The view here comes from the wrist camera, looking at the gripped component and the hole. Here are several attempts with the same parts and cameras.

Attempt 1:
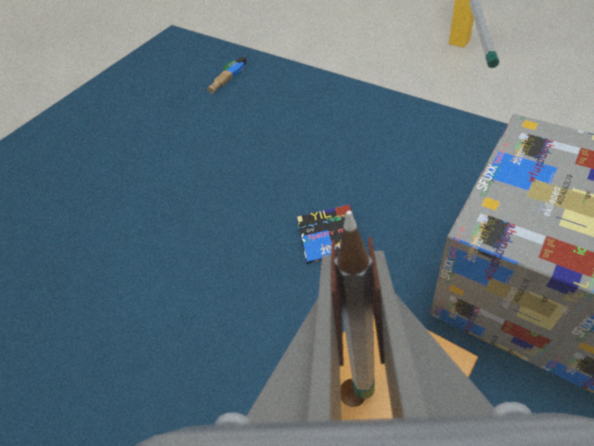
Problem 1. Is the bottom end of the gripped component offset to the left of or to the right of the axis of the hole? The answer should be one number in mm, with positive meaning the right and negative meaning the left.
5.0

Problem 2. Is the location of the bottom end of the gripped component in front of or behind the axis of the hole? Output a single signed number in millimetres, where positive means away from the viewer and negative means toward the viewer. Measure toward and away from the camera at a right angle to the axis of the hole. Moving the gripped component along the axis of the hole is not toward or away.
0.6

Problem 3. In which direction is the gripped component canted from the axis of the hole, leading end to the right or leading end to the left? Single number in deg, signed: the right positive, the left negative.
0.0
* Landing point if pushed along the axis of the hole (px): (364, 390)
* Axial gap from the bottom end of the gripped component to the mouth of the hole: 2.1 mm

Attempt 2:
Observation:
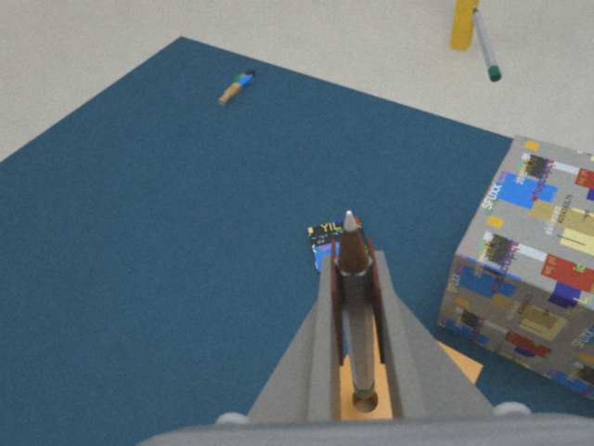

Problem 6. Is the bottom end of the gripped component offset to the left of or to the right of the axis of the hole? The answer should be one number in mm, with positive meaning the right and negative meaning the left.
0.0

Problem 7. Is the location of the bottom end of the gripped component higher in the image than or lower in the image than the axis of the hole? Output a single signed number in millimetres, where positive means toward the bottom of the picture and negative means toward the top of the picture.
0.0

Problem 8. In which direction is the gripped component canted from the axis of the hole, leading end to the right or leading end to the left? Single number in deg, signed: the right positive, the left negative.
0.0
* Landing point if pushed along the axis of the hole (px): (365, 399)

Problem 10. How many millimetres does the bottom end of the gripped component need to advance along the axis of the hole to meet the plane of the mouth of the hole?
Unclear from nearly end-on: about 4 to 26 mm. A look from the side would help.

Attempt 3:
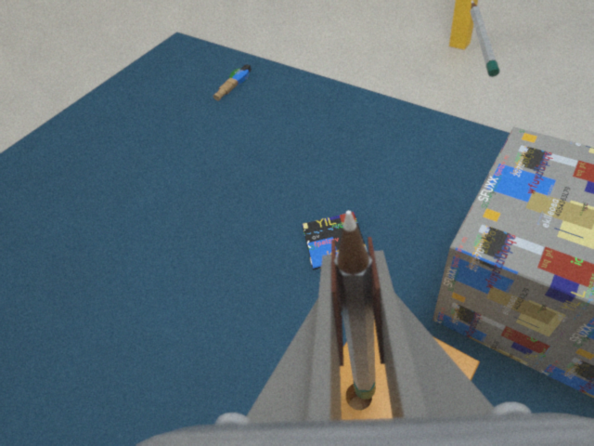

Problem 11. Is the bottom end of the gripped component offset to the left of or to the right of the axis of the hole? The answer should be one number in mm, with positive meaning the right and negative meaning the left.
2.9

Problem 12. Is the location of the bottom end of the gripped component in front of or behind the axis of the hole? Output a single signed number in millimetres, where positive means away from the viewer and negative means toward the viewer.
-0.2

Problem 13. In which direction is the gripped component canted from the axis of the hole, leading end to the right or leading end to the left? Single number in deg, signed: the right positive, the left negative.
0.2
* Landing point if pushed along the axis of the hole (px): (365, 396)
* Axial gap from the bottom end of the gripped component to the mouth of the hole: 10.9 mm

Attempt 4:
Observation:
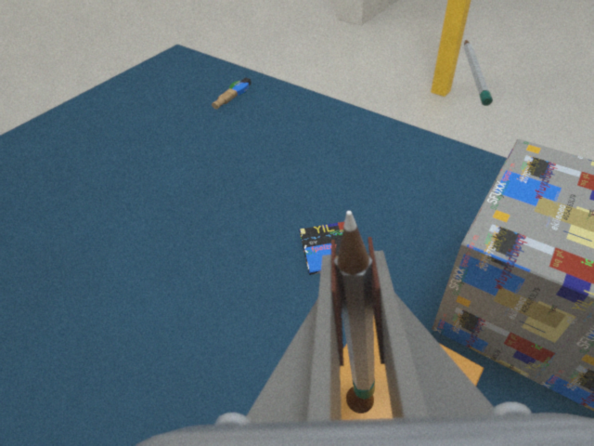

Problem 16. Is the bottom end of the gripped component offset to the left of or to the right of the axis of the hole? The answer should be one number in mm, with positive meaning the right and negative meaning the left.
1.2

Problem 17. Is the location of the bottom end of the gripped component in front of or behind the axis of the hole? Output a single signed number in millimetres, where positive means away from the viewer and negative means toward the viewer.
3.9

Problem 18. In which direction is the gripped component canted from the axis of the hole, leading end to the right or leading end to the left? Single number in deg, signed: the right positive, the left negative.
3.8
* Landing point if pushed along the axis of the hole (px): (363, 390)
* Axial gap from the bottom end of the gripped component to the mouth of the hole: 2.1 mm

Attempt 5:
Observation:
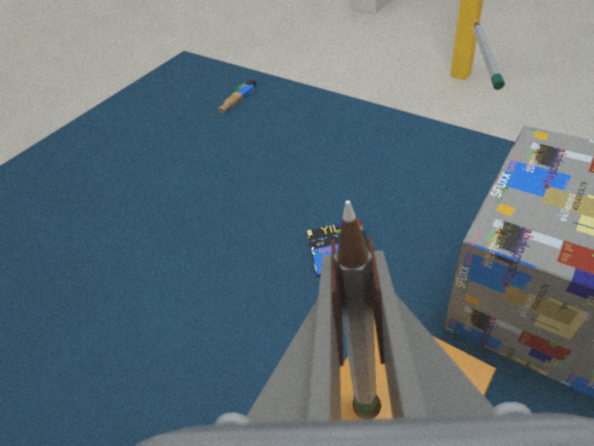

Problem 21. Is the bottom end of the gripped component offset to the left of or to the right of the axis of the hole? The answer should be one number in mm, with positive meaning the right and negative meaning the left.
-0.4

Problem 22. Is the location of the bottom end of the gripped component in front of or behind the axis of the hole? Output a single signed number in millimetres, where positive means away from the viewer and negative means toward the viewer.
0.1

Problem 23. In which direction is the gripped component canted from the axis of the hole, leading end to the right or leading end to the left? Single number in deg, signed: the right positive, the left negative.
0.1
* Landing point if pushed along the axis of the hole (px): (365, 404)
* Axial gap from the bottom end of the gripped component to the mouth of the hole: 0.2 mm

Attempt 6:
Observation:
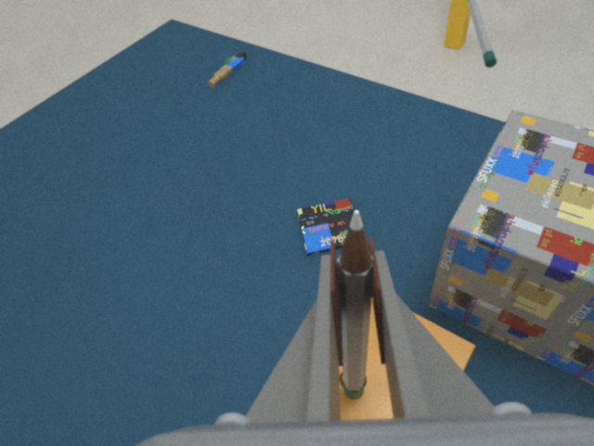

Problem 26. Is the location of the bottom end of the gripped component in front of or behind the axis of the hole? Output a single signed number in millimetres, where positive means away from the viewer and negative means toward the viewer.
-4.8

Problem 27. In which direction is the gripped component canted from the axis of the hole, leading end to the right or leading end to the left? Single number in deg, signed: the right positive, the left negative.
-1.6
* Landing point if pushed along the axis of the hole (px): (353, 390)
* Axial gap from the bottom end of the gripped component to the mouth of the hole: 2.2 mm

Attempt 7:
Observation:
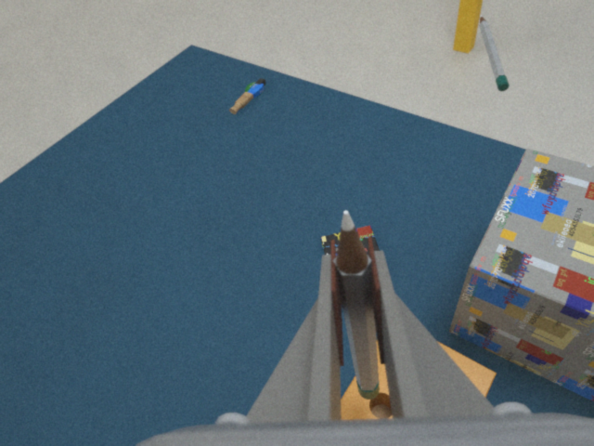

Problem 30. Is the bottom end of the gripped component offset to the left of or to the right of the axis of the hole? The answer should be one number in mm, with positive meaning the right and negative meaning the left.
-5.6

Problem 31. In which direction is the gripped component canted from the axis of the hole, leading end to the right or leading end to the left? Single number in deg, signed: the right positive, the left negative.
0.9
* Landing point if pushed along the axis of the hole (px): (369, 405)

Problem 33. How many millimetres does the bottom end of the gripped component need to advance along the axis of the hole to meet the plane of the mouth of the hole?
Unclear from nearly end-on: about 13 to 36 mm. A look from the side would help.

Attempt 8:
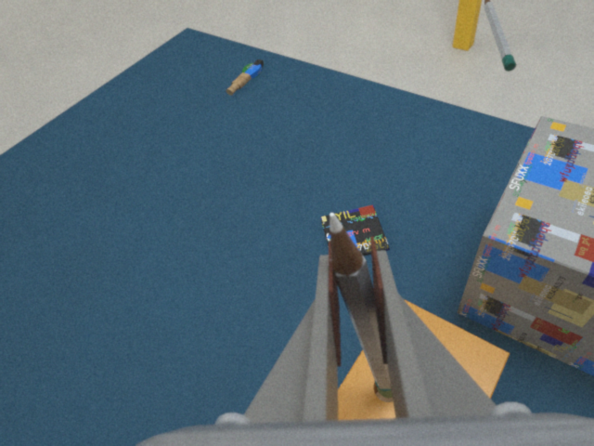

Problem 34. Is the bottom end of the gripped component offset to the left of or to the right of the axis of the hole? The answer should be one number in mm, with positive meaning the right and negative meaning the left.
0.4

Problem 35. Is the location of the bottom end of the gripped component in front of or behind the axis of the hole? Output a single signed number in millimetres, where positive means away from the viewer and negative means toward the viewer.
-1.9

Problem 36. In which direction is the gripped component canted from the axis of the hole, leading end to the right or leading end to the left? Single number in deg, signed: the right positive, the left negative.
6.5
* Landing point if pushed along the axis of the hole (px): (387, 392)
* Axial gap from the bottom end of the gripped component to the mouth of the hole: 7.3 mm
